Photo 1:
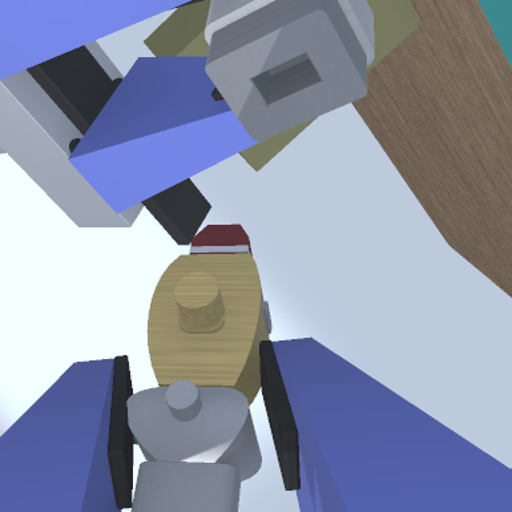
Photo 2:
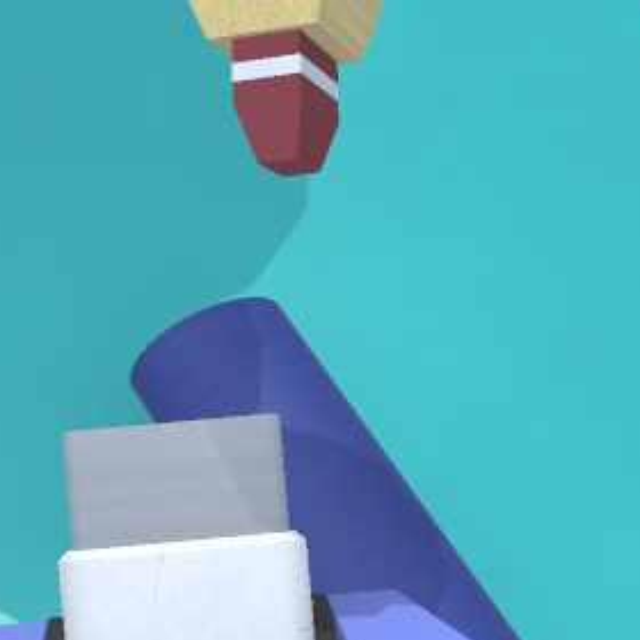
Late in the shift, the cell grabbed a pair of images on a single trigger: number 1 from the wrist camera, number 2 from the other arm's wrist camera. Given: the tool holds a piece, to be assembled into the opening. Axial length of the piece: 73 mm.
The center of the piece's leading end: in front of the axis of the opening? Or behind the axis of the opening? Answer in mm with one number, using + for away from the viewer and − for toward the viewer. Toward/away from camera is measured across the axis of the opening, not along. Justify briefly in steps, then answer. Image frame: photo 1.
Photo 1: tip at (225, 230), opening at (286, 80)
Photo 2: tip at (289, 168), opening at (171, 431)
Let g be the gap along the axis, d the offset away from photo 1's camera, and s the offset to the right in photo 1
s ≈ -8.3 mm
In photo 1 it looks 28.7 mm out along the axis: 0.56 g + 0.83 d + 0.04 s = 28.7
In photo 2 it looks 21.9 mm out along the axis: 1.0 g + 0.04 d - 0.05 s = 21.9
Solving: g = 20.6 mm, d = 21.1 mm
=> 21.1
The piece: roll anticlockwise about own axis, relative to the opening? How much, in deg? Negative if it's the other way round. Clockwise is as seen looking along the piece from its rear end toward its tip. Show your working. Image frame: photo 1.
Across its tip, its midline runs from (208, 231) to (241, 230)
Matched to the opening, that would run from (211, 235) to (239, 225)
So it's rolled about 23° clockwise
=> -23
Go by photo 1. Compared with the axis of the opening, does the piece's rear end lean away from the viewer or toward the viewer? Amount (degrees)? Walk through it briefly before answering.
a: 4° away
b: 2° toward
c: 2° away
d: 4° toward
If it were straight, the piece would be seen about 45° from end-on
It's seen about 49° from end-on
Its rear end leans 49 - 45 = 4° away from the viewer, so its tip points toward the viewer
=> a
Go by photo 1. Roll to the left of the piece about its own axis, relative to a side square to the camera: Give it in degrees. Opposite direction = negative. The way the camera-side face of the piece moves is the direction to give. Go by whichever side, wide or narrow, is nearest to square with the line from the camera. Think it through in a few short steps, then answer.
Across its tip, its midline runs from (208, 231) to (241, 230)
Square to the camera, that would run from (208, 228) to (241, 233)
So it's rolled about 14° to the left
=> 14
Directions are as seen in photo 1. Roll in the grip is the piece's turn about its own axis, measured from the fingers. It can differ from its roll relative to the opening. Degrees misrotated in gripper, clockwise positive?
-7°
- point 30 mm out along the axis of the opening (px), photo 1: (277, 185)
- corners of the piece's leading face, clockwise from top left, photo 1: (207, 225), (240, 224), (242, 236), (210, 237)
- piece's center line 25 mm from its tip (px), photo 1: (210, 336)
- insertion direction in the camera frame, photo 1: [0.11, -0.78, 0.62]
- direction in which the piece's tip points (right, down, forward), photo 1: [0.12, -0.82, 0.56]
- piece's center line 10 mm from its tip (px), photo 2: (286, 51)
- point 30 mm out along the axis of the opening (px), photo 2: (144, 134)
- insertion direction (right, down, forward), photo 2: [0.09, 1.00, 0.03]
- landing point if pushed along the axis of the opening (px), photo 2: (310, 405)
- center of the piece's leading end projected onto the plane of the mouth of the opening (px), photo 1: (234, 161)
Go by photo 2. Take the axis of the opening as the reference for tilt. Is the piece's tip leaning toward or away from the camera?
It's leaning away from the camera.
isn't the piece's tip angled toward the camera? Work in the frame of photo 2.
no
